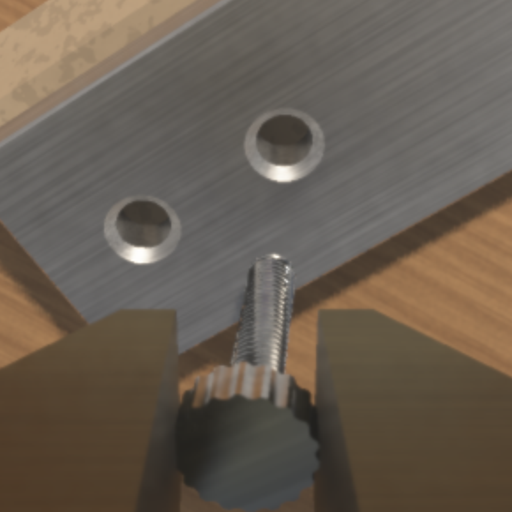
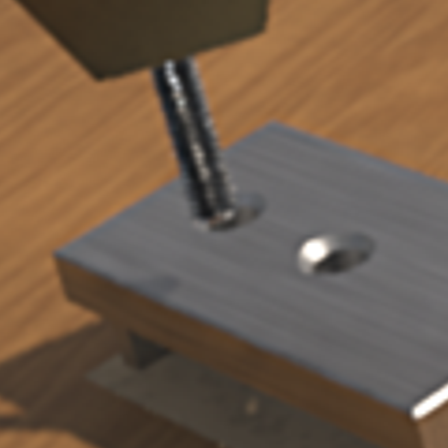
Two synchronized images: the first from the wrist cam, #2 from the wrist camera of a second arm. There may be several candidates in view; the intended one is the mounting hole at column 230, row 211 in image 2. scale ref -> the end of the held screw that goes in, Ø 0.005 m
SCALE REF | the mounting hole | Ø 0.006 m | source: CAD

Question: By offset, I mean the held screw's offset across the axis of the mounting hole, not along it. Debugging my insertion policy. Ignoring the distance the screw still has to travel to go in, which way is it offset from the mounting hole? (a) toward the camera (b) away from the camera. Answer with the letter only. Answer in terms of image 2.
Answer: a
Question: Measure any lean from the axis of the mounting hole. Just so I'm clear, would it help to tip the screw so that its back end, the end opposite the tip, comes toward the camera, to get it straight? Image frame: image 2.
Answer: Yes
